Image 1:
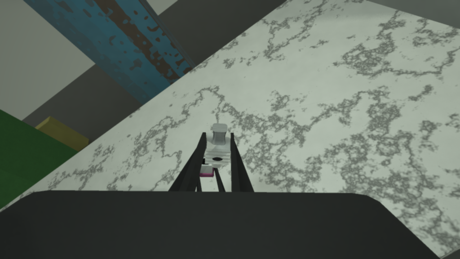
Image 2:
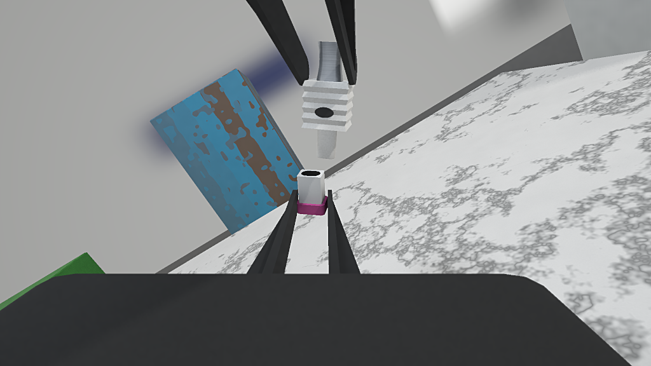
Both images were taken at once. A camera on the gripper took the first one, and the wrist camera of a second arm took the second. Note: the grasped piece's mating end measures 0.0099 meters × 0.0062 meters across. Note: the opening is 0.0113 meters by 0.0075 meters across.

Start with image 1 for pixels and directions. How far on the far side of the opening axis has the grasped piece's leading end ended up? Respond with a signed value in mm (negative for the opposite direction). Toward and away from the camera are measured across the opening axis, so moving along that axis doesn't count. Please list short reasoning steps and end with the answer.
Image 1: tip at (216, 165), opening at (205, 161)
Image 2: tip at (326, 157), opening at (310, 173)
Let g be the gap along the axis, d the offset away from image 1's camera, and s the offset to the right in image 1
s ≈ 10.8 mm
In image 1 it looks -5.1 mm out along the axis: 0.5 g + 0.87 d - 0.04 s = -5.1
In image 2 it looks 8.0 mm out along the axis: 0.92 g + 0.39 d - 0.06 s = 8.0
Solving: g = 15.4 mm, d = -14.2 mm
Answer: -14.2
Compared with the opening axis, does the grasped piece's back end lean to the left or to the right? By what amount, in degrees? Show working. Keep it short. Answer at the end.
Tip at (216, 165)
50 mm back along its center line: (219, 131)
If it were straight, that would be at (215, 135)
The difference has a component of 4.5 px to the right
At about 1.22 px/mm, that's 4.5 / 1.22 = 3.7 mm
Its back end leans asin(3.7 / 50) = 4° that way, so its tip points to the left
Answer: right, 4°
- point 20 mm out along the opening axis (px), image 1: (204, 151)
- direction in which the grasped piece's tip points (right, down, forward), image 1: [-0.09, 0.67, 0.74]
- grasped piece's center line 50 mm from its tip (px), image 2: (331, 53)
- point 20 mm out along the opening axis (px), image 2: (308, 140)
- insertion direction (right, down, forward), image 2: [0.03, 0.91, 0.42]
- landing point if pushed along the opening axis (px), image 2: (326, 184)
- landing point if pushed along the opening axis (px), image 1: (216, 172)
